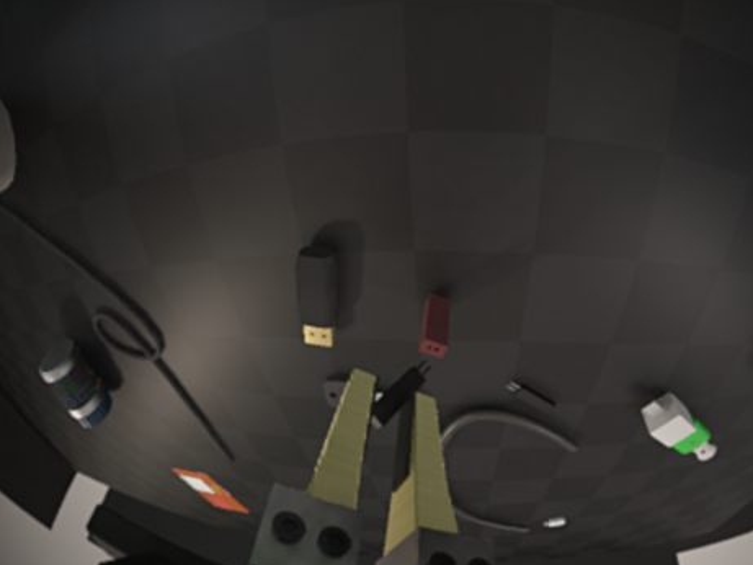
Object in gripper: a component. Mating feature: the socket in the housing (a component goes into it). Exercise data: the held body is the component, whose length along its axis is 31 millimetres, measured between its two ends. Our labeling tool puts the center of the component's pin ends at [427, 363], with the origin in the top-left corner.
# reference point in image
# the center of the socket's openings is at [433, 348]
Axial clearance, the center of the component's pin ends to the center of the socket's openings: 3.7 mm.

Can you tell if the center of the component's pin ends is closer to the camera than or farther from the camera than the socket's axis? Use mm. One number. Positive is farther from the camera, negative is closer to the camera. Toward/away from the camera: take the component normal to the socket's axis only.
3.7
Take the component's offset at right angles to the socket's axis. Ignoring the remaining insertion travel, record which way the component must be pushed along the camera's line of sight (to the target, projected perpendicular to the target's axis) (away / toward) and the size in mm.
Toward, 3.7 mm
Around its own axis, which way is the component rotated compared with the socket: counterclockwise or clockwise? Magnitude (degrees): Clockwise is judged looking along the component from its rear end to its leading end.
Hard to tell from this view: probably between 51 degrees clockwise and 2 degrees counterclockwise. I'd look again from closer, or from another side.
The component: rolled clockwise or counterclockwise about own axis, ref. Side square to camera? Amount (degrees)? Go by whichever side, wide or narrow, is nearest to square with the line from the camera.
Can't tell exactly from this view: probably between 50 degrees clockwise and 3 degrees counterclockwise. I'd look again from closer, or from another side.
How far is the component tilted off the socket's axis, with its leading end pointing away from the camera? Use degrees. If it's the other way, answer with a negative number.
8
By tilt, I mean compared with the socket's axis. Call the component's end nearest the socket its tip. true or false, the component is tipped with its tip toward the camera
false
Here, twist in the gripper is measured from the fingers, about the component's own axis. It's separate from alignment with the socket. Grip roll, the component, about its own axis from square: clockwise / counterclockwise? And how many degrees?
Can't tell exactly from this view: somewhere between 39 degrees clockwise and 14 degrees counterclockwise. I'd look again from closer, or from another side.
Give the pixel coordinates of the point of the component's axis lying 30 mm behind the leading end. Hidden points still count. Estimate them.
[375, 417]
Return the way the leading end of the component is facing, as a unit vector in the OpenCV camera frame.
[0.46, -0.45, 0.77]
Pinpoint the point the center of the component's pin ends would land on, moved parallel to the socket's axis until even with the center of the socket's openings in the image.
[428, 356]
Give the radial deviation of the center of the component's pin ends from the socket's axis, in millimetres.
4.0 mm
